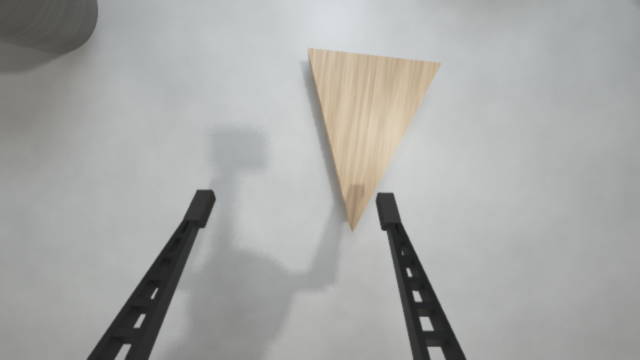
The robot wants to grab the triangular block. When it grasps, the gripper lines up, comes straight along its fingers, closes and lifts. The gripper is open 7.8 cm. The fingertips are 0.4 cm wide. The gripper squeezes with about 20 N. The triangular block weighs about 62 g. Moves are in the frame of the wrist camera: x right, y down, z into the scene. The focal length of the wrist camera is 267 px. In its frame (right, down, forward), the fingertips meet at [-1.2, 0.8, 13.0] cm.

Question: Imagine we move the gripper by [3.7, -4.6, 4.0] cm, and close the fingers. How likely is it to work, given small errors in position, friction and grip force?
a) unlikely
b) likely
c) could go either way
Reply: b

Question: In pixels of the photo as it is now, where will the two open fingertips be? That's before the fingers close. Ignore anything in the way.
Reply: [297, 118] and [420, 121]

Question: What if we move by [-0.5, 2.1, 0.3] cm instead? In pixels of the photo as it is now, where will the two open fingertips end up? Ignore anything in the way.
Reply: [206, 236] and [364, 238]

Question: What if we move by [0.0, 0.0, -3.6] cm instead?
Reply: [173, 199] and [396, 203]
